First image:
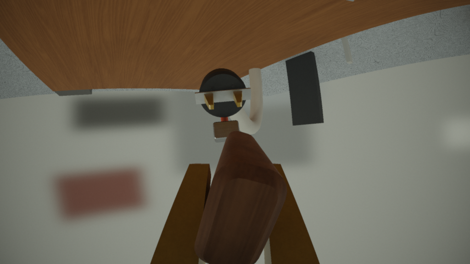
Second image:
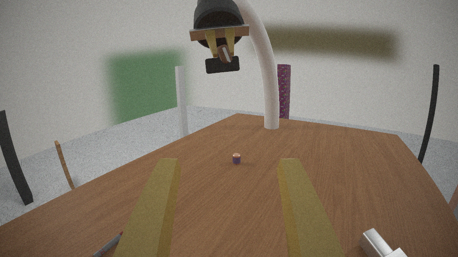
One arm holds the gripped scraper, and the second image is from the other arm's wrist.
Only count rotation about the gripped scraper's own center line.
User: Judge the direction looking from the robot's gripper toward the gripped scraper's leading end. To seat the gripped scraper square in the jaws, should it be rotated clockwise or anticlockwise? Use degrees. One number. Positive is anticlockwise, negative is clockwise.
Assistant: +16
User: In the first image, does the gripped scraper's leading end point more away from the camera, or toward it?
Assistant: Away
